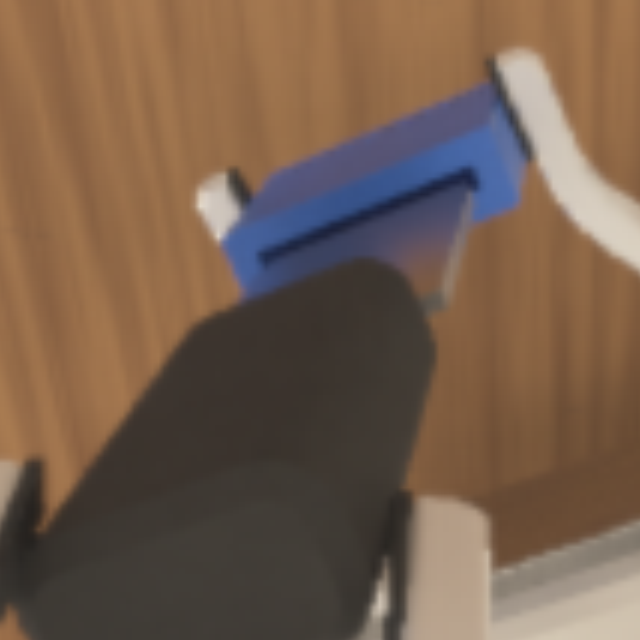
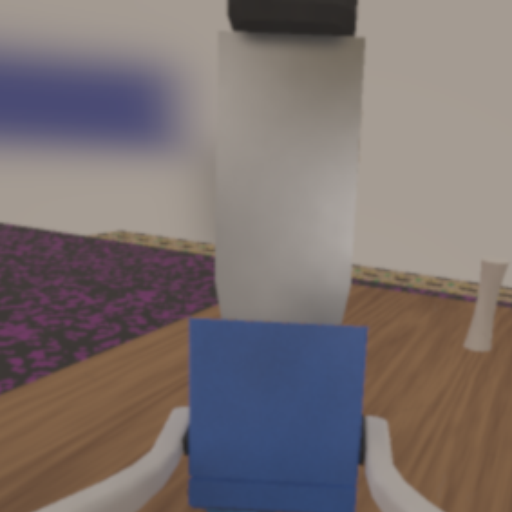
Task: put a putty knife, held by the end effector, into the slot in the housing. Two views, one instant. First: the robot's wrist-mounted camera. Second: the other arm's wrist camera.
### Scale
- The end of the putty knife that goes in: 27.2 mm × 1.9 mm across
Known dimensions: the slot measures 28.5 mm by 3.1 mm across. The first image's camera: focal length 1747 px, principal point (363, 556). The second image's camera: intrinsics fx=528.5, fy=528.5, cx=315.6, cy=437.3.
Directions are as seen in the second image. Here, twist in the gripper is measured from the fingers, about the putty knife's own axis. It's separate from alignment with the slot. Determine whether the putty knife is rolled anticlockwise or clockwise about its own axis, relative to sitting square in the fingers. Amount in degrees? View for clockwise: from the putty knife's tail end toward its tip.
28° anticlockwise

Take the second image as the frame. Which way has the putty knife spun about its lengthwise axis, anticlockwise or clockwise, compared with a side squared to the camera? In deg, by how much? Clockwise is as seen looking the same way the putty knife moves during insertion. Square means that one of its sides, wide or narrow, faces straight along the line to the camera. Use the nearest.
5° clockwise

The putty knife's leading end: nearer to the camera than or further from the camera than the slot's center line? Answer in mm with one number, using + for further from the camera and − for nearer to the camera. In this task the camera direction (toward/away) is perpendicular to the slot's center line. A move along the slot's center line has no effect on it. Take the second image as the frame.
0
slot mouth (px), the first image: (367, 221)
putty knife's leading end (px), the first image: (370, 224)
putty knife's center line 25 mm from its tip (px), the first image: (344, 277)
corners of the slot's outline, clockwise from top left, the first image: (255, 253), (472, 164), (482, 188), (266, 276)
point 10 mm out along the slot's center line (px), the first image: (357, 241)
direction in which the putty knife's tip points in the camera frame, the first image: [0.11, -0.40, 0.91]
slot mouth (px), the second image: (280, 322)
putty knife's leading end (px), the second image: (281, 322)
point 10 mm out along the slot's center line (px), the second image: (282, 272)
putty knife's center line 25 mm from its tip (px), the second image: (286, 191)
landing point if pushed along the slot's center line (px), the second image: (281, 322)
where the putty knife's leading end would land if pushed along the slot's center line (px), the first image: (370, 224)

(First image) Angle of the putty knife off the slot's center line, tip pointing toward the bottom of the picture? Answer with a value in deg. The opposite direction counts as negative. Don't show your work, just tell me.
0
